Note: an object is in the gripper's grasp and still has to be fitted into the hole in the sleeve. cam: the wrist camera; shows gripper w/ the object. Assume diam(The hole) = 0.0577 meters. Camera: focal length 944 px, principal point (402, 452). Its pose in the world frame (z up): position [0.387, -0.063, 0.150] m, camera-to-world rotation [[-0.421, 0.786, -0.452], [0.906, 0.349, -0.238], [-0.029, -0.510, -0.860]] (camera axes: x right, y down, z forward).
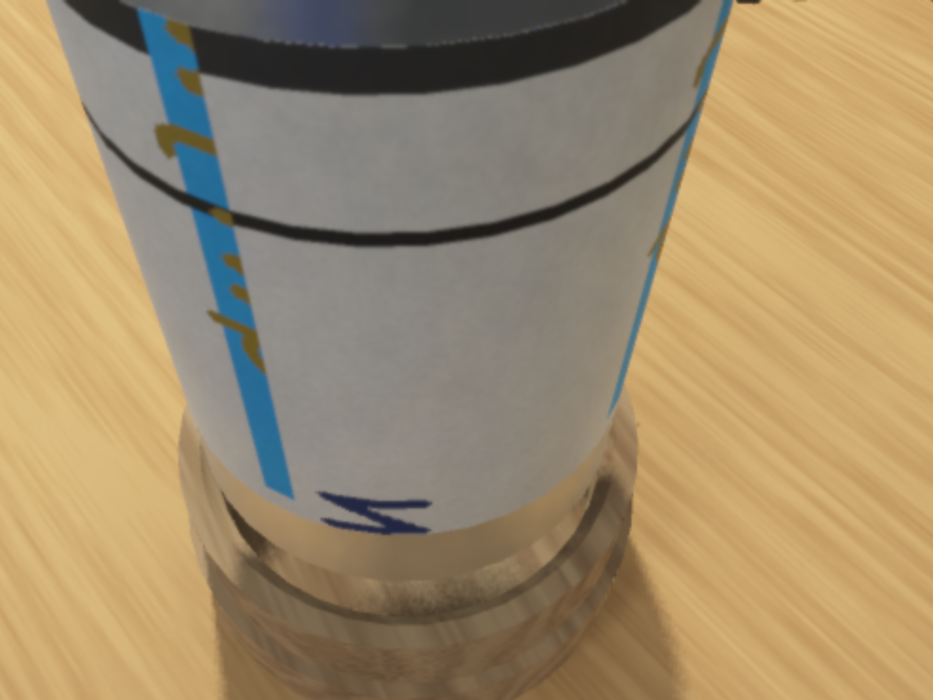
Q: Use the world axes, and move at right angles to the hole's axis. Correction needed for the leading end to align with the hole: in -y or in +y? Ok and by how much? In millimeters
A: -y, 0.7 mm
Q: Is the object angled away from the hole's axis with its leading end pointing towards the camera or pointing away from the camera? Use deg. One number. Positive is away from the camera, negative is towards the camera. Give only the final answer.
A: -3
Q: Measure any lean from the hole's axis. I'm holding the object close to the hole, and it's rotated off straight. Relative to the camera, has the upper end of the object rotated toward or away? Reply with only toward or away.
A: away
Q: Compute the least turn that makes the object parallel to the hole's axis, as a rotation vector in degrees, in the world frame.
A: [-1, 3, 0]
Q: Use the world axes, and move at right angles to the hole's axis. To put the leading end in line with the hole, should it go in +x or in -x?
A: -x
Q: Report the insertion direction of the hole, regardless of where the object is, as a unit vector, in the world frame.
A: [0.00, 0.00, -1.00]
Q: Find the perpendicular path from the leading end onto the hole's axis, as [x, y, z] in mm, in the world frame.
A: [-1.5, -0.7, 0.0]
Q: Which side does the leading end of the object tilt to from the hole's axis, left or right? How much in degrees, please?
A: Left, 1 degree
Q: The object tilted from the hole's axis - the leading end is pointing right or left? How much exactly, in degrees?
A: Left, 1 degree
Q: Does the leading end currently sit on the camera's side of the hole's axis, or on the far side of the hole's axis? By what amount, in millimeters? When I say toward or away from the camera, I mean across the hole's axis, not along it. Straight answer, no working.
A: Camera's side, 1.7 mm
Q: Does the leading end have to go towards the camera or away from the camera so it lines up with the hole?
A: Away
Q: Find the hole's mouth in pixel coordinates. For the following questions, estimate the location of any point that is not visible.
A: (406, 428)
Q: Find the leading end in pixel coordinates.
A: (404, 405)
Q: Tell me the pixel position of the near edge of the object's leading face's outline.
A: (412, 573)
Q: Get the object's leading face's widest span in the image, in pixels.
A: 373 px
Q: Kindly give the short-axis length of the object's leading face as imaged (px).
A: 302 px
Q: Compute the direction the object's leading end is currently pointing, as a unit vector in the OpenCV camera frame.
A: [0.02, 0.55, 0.83]
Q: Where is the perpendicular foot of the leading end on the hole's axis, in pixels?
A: (405, 395)
